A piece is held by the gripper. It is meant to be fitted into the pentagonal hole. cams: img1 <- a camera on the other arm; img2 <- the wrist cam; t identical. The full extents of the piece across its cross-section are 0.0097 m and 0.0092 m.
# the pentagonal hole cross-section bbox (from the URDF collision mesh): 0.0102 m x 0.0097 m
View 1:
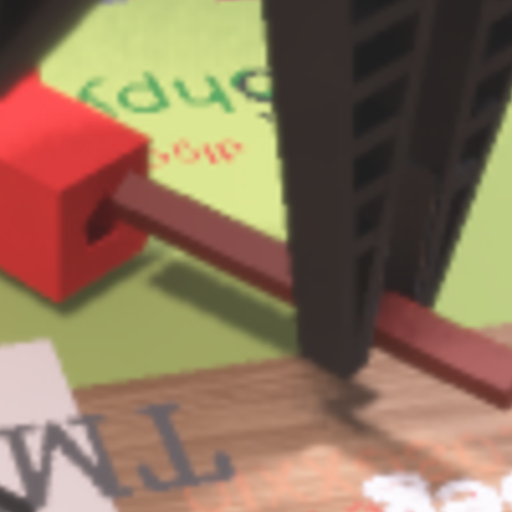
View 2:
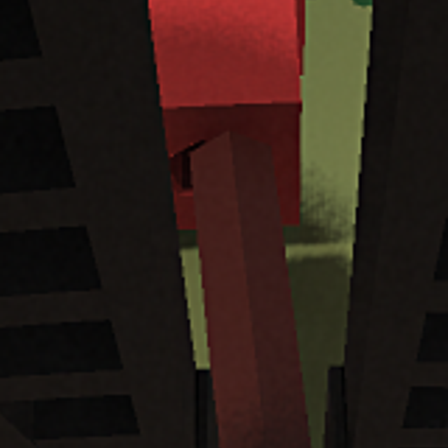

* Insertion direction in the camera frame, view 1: [-0.66, -0.45, 0.60]

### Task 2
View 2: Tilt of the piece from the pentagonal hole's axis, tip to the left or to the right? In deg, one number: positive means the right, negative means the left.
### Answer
-4

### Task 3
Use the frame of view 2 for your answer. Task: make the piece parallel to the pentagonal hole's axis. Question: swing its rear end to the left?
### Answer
Yes
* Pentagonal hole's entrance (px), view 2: (204, 170)
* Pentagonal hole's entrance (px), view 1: (104, 220)
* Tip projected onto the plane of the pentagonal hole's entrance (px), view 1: (118, 189)
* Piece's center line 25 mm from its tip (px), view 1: (242, 249)

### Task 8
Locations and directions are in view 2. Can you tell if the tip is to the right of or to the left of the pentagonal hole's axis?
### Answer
Right

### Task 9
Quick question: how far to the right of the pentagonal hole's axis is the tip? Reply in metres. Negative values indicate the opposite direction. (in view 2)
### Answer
0.0032
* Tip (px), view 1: (128, 194)
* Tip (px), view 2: (230, 157)
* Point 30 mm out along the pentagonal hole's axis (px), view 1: (232, 291)
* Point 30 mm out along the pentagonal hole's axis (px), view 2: (206, 370)

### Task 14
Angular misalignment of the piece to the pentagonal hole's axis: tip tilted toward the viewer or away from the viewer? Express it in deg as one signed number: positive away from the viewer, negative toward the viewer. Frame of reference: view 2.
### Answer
-1

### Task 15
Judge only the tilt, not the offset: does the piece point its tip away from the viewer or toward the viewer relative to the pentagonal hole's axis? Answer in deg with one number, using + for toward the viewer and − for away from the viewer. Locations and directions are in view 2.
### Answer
1
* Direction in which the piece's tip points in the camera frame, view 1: [-0.71, -0.43, 0.56]

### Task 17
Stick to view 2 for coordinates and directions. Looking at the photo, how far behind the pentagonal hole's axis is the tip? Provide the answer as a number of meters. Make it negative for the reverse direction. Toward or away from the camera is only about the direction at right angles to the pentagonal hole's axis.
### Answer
-0.0054
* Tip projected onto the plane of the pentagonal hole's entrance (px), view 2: (230, 142)
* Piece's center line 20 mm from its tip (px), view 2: (246, 289)

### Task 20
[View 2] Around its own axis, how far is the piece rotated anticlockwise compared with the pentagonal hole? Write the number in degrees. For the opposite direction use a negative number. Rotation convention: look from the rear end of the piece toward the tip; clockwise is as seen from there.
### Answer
0
